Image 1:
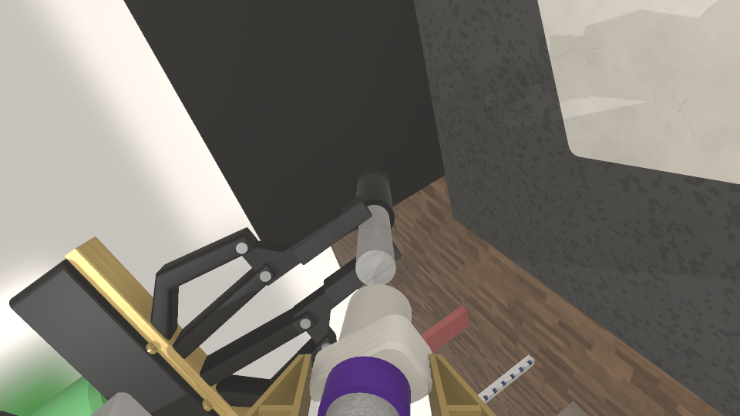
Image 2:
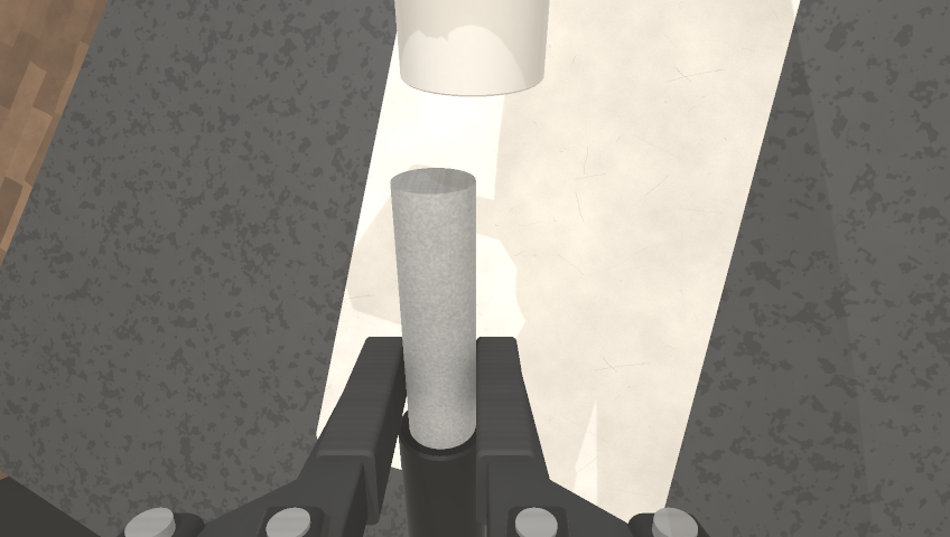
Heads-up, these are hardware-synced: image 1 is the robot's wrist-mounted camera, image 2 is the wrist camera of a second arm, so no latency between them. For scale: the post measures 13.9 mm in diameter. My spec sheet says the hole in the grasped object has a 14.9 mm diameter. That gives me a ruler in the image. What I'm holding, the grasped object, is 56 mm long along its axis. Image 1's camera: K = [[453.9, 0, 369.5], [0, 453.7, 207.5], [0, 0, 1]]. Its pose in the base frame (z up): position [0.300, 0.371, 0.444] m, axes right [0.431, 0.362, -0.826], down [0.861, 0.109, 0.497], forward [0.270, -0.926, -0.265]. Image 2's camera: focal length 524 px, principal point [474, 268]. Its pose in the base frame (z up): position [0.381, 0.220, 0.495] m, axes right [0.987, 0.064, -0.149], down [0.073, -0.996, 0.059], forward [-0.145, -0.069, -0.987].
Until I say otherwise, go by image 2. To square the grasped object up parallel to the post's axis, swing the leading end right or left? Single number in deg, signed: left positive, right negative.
0
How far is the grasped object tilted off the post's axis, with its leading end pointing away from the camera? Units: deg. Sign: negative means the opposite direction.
7
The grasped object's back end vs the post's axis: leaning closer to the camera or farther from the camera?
closer
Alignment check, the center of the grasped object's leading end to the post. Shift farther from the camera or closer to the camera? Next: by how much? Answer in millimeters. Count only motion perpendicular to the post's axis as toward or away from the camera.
4 mm farther
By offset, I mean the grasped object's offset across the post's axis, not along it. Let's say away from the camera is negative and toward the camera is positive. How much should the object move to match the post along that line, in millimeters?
-4 mm
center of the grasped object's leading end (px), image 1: [379, 311]
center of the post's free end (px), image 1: [375, 268]
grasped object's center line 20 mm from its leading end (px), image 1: [373, 353]
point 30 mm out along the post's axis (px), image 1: [376, 313]
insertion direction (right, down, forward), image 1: [0.00, -0.30, 0.95]
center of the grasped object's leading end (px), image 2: [472, 76]
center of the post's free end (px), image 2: [433, 180]
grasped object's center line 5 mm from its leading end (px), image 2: [472, 38]
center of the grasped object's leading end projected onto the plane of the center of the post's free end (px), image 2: [472, 186]
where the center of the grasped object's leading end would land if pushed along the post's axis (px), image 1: [378, 287]
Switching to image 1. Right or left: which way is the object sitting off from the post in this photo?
right
